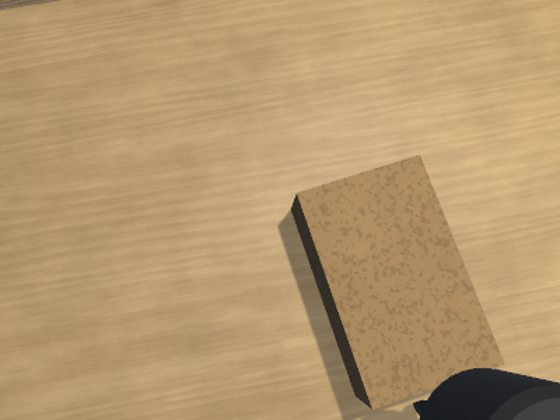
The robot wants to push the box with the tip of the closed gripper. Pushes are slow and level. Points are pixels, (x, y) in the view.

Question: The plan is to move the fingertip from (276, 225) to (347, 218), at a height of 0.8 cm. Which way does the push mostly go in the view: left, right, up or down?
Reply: right

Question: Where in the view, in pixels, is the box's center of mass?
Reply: (386, 278)

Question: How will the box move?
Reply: It slides, and turns clockwise by about 25° (seen from above).
